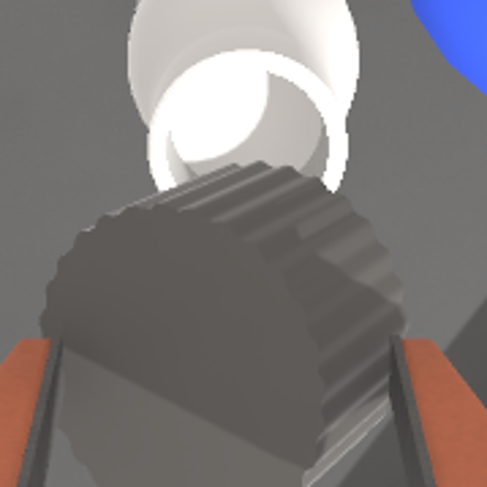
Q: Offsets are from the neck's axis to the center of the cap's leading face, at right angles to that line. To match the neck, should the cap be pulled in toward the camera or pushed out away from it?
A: Pulled in
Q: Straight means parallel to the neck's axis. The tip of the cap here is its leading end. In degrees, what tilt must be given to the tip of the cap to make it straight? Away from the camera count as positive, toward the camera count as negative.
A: -8°
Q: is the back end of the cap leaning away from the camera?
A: no
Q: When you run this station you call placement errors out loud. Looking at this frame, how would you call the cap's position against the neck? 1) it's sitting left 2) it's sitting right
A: 2
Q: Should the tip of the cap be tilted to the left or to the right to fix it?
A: The tip should be tilted to the left.
